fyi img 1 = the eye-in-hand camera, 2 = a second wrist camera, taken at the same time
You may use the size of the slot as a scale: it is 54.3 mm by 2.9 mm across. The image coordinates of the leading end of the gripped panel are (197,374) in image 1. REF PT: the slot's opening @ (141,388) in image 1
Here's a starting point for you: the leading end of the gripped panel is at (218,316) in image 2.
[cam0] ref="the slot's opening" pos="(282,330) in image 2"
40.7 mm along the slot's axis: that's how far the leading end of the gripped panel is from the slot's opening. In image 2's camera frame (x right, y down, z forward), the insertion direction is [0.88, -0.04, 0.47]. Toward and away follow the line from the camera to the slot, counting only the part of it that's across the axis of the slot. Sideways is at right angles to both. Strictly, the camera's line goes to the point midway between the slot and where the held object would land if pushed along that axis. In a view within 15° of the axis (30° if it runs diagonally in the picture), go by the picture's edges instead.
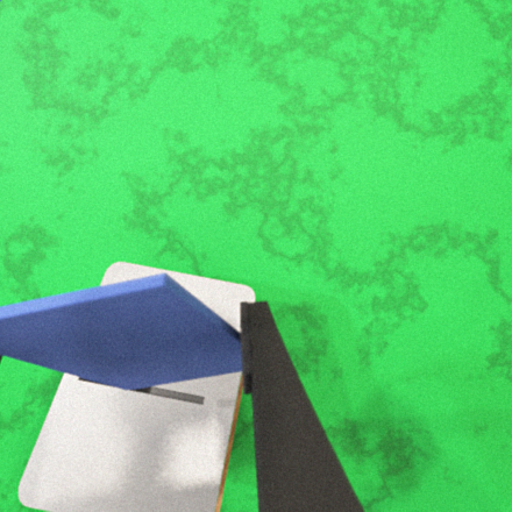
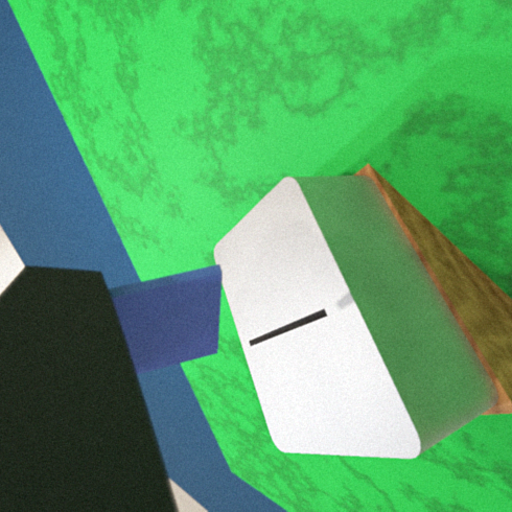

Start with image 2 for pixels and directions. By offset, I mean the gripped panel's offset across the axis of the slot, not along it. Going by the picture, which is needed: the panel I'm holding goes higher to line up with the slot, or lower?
lower
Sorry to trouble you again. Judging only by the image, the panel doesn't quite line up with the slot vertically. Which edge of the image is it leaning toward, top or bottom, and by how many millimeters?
Top, 9.5 mm
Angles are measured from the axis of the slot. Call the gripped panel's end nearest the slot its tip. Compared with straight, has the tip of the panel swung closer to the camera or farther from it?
closer
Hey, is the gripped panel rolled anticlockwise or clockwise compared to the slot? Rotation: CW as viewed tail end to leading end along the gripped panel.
Anticlockwise
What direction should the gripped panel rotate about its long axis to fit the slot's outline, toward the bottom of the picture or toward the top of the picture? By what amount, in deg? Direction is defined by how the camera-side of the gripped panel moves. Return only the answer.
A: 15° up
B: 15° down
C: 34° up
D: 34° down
B
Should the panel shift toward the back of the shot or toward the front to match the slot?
Toward the back
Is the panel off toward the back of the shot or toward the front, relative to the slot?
Toward the front
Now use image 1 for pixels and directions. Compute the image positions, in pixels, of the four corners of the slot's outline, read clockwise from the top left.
(80,372), (204,396), (203,404), (77,380)
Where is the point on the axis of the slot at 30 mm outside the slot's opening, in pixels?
(123,384)
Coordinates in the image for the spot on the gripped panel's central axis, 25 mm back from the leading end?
(163,359)
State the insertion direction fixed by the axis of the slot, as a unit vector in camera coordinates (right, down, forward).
[-0.09, 0.53, 0.84]
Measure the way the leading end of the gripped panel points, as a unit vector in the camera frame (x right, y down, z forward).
[0.26, 0.59, 0.76]
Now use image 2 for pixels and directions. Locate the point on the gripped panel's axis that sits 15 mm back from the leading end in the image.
(170,328)
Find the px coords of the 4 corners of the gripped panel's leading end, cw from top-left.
(220,263), (223,272), (218,353), (216,346)
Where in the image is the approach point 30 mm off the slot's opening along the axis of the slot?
(218,348)
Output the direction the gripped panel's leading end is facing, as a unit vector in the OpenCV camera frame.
[0.97, -0.19, 0.15]
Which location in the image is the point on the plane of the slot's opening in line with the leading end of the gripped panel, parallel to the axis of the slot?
(316,293)
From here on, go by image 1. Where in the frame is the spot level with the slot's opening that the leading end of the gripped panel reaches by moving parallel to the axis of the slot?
(206,382)
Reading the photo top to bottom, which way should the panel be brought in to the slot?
Toward the bottom
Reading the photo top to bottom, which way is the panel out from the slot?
Toward the top
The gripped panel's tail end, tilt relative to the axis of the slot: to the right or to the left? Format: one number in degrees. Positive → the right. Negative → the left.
-20
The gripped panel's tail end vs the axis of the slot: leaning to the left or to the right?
Left
